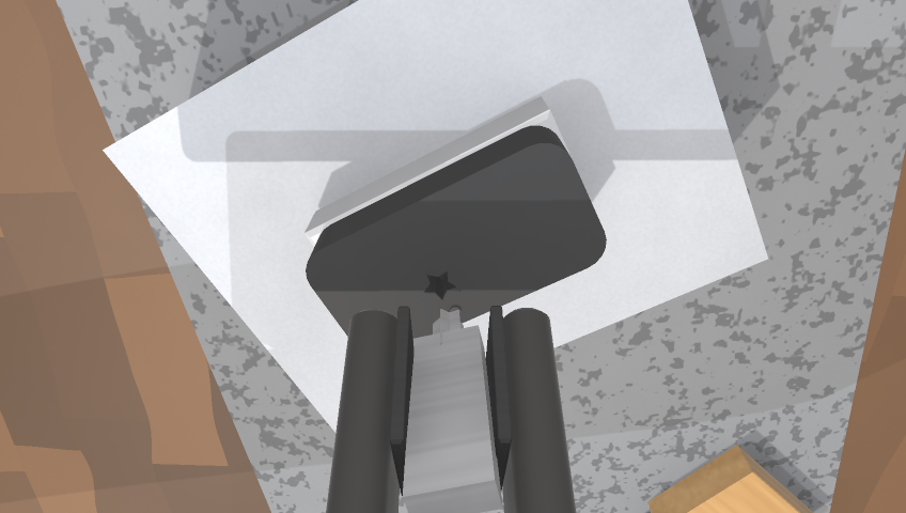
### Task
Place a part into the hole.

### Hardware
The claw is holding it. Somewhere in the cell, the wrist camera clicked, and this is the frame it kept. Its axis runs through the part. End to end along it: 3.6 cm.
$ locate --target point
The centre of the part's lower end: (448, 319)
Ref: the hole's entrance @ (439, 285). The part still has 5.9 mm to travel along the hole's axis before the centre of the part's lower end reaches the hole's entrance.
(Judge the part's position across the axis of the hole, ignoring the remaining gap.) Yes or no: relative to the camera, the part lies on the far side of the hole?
Yes

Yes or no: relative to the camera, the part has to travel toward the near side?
Yes

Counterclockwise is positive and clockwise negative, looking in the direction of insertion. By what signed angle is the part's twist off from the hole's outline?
-14°

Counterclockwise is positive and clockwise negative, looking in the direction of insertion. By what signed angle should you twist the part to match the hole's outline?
+14°

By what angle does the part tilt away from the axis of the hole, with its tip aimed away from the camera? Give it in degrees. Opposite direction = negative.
0

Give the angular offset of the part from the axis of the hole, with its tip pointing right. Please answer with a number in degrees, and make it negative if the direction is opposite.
-1

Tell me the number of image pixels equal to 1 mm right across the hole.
5.8

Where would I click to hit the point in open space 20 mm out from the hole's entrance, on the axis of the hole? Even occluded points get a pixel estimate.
(437, 358)

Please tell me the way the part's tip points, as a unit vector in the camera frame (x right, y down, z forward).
[-0.03, -0.44, 0.90]

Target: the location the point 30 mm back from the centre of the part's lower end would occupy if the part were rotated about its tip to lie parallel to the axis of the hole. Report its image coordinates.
(448, 462)

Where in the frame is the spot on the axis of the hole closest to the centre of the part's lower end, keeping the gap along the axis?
(438, 304)

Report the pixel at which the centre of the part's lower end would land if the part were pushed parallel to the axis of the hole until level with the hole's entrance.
(448, 300)

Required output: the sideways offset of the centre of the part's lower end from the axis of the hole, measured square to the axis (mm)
3.4 mm
